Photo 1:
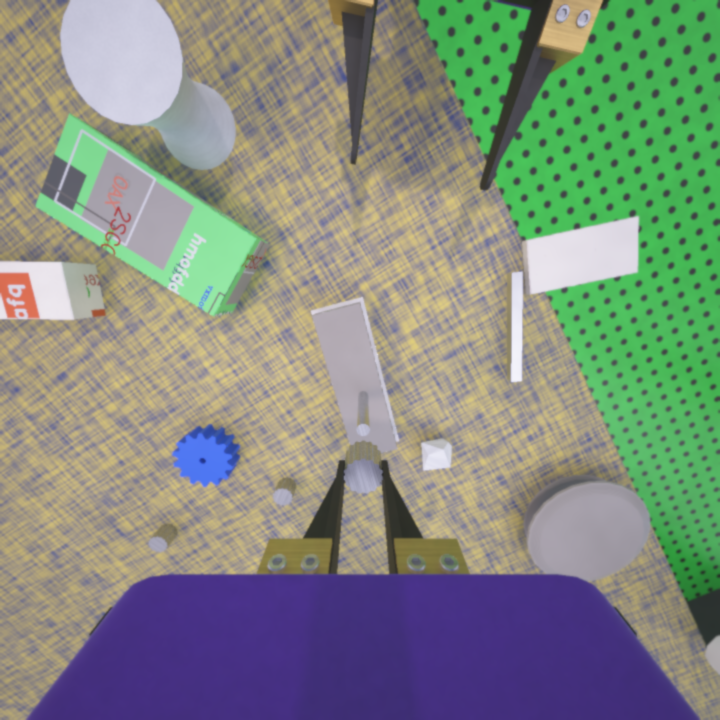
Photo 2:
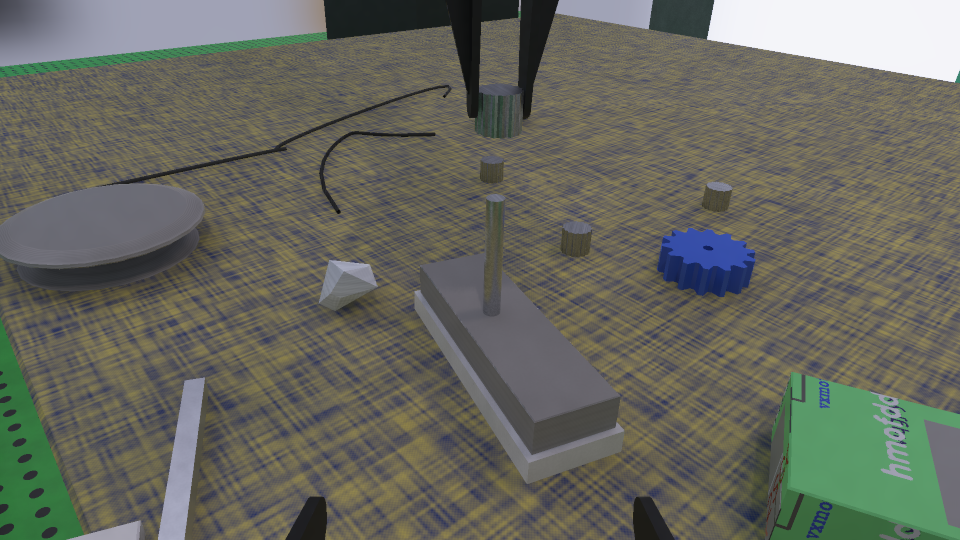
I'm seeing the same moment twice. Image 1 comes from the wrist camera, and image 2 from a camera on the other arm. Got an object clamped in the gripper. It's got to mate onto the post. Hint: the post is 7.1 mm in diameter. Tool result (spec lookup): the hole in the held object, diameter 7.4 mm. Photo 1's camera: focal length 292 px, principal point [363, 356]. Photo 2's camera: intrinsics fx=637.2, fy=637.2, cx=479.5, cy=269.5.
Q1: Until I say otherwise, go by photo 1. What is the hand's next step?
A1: It's lined up and straight, so slide it straight on.
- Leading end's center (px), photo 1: [363, 456]
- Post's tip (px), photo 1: [363, 429]
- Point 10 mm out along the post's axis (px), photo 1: [363, 439]
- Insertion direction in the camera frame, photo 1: [0.00, -0.24, 0.97]
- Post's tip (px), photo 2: [495, 197]
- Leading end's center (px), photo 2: [498, 131]
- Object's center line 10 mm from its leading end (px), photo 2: [499, 102]
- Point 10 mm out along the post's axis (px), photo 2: [496, 172]
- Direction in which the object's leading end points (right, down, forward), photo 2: [-0.02, 0.87, 0.50]
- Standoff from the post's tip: 25.2 mm
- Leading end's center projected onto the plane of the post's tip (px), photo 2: [495, 197]
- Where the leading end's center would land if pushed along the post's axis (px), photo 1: [363, 429]
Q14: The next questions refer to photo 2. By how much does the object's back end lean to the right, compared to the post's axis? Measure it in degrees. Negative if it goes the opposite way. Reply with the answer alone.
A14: 0.0
